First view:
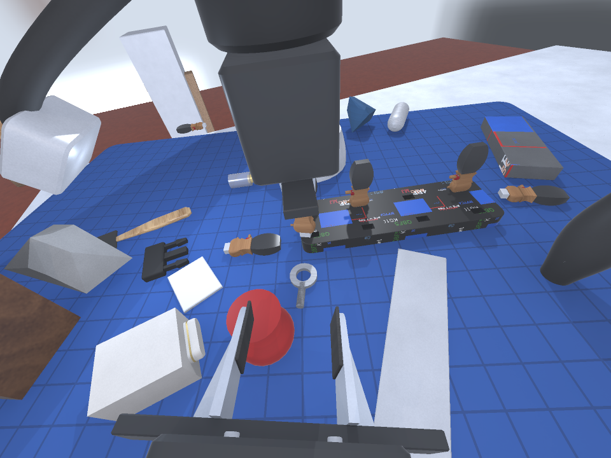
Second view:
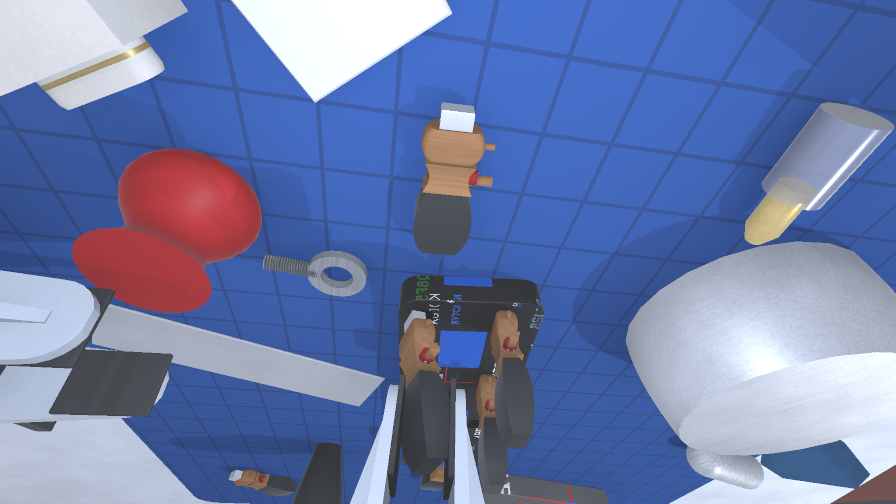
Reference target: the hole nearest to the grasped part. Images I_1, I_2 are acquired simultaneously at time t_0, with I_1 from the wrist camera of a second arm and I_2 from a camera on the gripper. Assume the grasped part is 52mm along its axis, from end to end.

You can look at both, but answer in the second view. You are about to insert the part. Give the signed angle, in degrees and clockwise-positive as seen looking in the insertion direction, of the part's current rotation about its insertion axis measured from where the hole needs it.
+20°
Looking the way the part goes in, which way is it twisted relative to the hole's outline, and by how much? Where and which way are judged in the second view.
Clockwise, 20°
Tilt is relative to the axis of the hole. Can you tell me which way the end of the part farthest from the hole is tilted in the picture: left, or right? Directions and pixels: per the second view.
Right
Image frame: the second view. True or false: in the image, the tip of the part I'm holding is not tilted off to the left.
False
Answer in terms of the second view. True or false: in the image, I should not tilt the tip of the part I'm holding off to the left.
True
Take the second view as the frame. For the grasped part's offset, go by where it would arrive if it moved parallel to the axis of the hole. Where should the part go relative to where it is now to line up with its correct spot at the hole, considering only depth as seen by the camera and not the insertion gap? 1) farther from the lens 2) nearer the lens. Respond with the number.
1
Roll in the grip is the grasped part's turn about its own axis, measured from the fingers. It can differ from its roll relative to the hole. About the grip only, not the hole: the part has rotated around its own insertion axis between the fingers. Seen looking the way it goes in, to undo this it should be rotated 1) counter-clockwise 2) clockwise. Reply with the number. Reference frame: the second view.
1
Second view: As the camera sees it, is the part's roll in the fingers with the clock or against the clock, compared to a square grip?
with the clock
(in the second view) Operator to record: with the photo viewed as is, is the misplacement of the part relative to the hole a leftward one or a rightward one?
Leftward
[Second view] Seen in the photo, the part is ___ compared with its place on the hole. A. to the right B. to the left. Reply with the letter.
B
